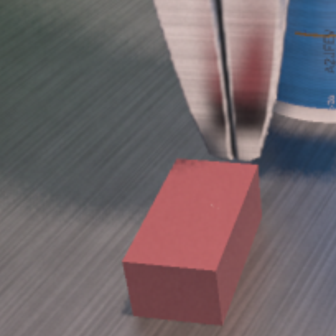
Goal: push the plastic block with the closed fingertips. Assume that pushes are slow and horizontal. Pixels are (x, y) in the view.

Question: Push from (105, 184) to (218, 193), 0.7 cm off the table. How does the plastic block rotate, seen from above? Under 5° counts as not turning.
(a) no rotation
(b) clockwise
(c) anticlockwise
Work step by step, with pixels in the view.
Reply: In the view, it goes mostly right.
The center of mass is at (198, 237). Projected to the push's height, it's at (199, 242).
The push's line passes above the center of mass.
Pushing right, above the center of mass, turns it clockwise.
Answer: b
